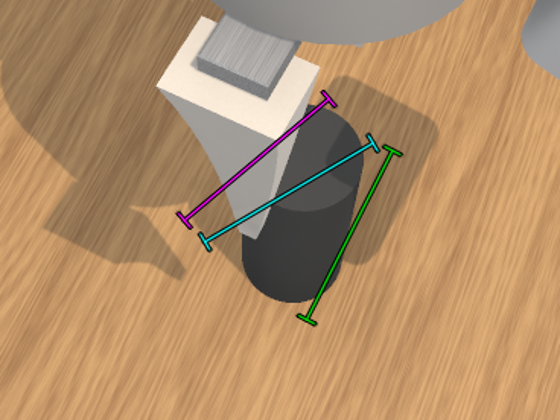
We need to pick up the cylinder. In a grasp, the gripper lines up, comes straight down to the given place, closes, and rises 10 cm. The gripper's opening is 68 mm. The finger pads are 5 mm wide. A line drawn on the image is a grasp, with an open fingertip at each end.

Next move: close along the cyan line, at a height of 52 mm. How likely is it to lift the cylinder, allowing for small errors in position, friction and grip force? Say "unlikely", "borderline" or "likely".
likely
